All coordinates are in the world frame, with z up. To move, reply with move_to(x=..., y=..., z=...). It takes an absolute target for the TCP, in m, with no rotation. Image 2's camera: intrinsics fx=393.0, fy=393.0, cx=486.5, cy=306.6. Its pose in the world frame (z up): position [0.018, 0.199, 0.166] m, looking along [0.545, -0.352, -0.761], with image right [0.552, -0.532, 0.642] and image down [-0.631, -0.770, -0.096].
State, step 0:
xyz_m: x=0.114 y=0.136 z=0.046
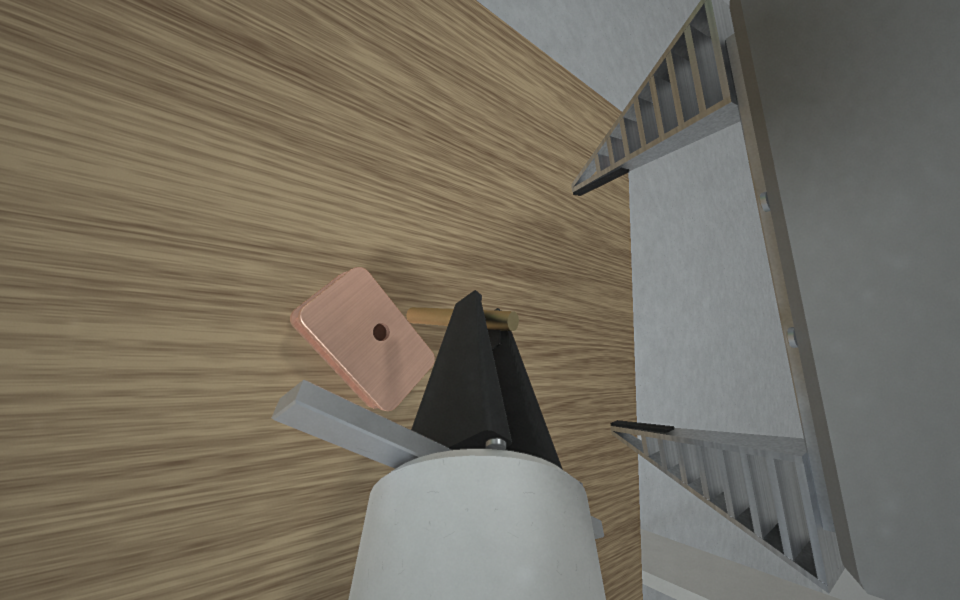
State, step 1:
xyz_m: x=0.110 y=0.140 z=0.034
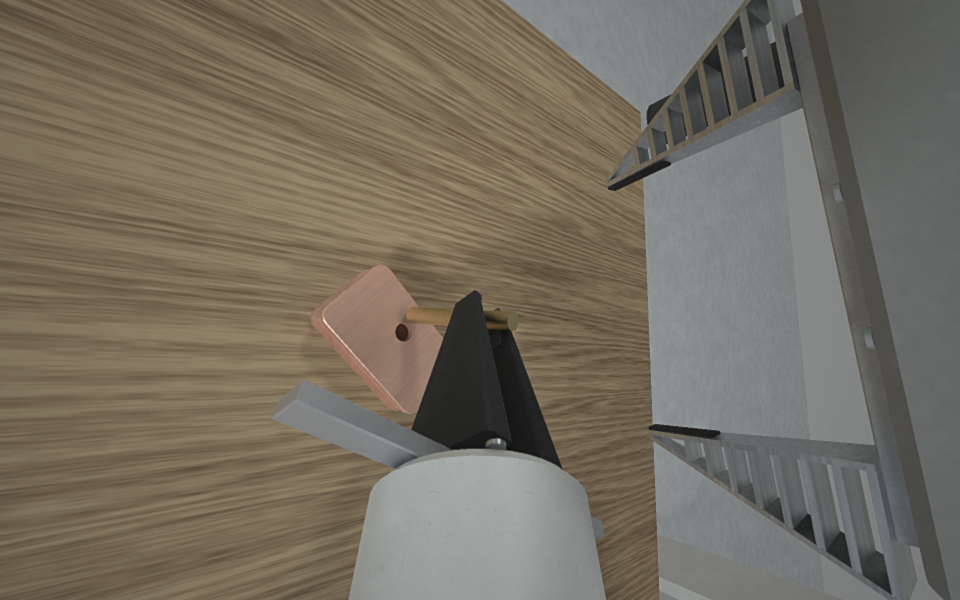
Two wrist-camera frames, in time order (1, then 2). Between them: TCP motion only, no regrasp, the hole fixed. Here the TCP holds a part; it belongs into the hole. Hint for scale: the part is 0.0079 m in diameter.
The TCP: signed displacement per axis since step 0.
x=-0.004 y=0.004 z=-0.012
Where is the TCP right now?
x=0.110 y=0.140 z=0.034
